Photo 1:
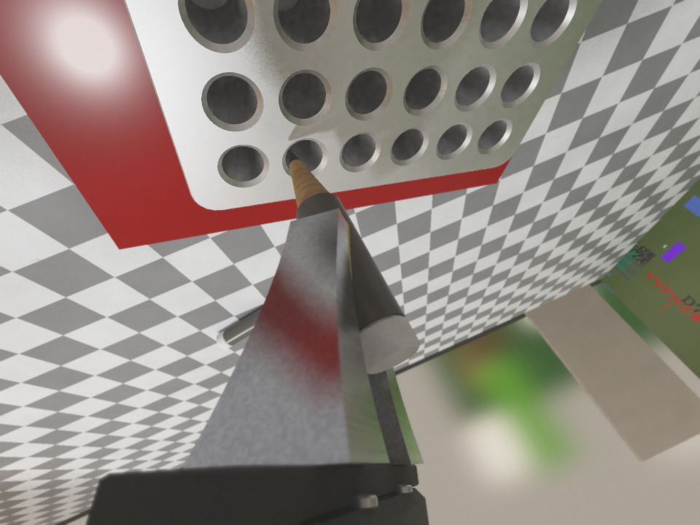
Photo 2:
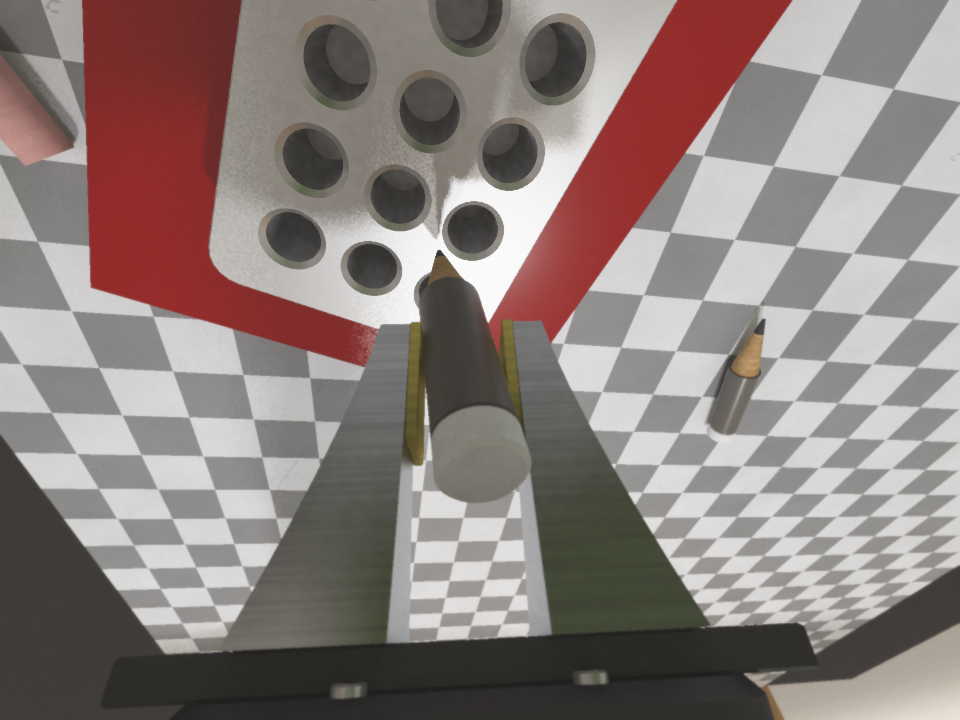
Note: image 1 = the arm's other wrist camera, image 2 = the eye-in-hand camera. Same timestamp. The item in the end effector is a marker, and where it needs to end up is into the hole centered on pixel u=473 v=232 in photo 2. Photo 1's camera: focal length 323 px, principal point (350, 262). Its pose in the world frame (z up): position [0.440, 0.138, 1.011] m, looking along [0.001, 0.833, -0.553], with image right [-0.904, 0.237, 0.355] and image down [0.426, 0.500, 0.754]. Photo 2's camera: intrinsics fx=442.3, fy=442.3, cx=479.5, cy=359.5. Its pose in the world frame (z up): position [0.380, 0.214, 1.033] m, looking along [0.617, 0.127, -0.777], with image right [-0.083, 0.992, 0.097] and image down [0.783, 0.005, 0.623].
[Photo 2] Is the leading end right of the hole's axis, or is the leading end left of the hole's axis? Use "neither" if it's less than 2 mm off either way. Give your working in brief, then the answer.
Leading end at (439, 251), hole at (473, 232)
Gap along the axis ≈ 5.9 mm
Pushed straight in, it lands at (438, 244)
Its miss has a component of 36.0 px left
Scale that way ≈ 2.94 px/mm
Offset = 36.0 / 2.94 = 12.2 mm
Answer: Left
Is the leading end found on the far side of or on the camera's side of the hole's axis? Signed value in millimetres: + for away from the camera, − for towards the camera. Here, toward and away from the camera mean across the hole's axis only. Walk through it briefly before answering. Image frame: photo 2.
Photo 2: leading end at (439, 251), hole at (473, 232)
Photo 1: leading end at (289, 151), hole at (305, 159)
Let g be the gap along the axis, d the offset away from photo 2's camera, and s the offset to the right in photo 2
s ≈ -12.2 mm
In photo 2 it looks 3.7 mm out along the axis: 0.39 g + 0.92 d + 0.09 s = 3.7
In photo 1 it looks -5.7 mm out along the axis: 0.61 g + 0.13 d + 0.79 s = -5.7
Solving: g = 5.9 mm, d = 2.7 mm
Answer: 2.7
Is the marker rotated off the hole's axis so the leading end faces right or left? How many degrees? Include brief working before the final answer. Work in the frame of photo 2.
Leading end at (439, 251)
50 mm back along its center line: (455, 335)
If it were straight, that would be at (444, 340)
The difference has a component of 12.4 px right
At about 4.12 px/mm, that's 12.4 / 4.12 = 3.0 mm
Its rear end leans asin(3.0 / 50) = 3° that way, so its leading end points left
Answer: Left, 3°
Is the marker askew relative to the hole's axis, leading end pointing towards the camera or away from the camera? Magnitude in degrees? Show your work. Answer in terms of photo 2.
If it were straight, the marker would be seen about 25° from end-on
It's seen about 24° from end-on
Its rear end leans 25 - 24 = 1° towards the camera, so its leading end points away from the camera
Answer: Away, 1°
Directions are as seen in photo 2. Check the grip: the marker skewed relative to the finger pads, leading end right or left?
Left
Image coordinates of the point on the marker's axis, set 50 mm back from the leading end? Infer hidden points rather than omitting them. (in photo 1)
(334, 242)
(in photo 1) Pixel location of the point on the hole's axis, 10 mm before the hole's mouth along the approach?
(312, 173)
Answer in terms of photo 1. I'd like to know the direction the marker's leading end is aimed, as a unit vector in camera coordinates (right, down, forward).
[-0.39, -0.77, 0.51]
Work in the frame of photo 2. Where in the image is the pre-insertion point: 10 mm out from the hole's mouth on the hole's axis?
(476, 244)
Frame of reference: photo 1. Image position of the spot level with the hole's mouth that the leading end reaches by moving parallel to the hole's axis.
(285, 143)
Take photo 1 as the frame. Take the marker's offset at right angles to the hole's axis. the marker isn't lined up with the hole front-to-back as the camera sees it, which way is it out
forward, toward the camera
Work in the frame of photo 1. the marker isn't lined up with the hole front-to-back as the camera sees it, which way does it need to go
back, away from the camera
